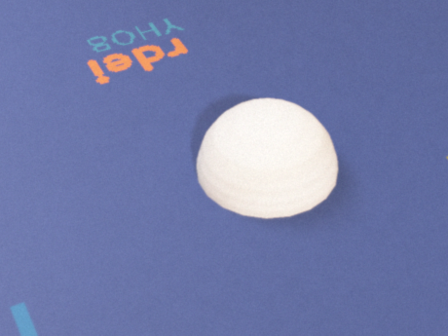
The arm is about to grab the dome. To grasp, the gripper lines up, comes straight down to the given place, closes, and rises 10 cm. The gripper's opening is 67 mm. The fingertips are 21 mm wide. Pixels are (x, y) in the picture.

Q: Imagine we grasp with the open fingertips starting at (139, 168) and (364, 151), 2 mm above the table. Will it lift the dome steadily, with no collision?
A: Yes.
